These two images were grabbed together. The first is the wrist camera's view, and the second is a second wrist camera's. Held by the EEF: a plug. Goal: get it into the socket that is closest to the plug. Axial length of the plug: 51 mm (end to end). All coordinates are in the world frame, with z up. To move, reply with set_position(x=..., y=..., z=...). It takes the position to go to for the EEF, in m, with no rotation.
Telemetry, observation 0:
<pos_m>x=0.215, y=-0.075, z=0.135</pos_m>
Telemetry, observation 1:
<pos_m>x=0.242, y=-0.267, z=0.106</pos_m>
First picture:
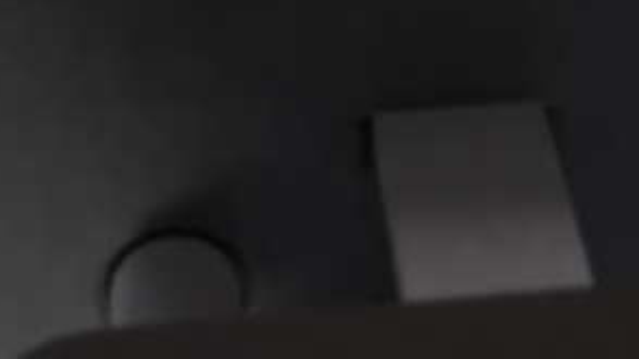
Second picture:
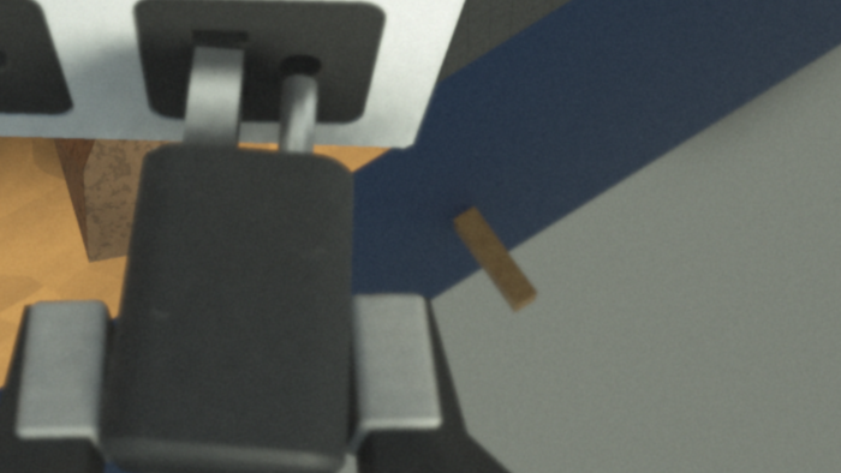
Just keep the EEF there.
set_position(x=0.242, y=-0.267, z=0.106)
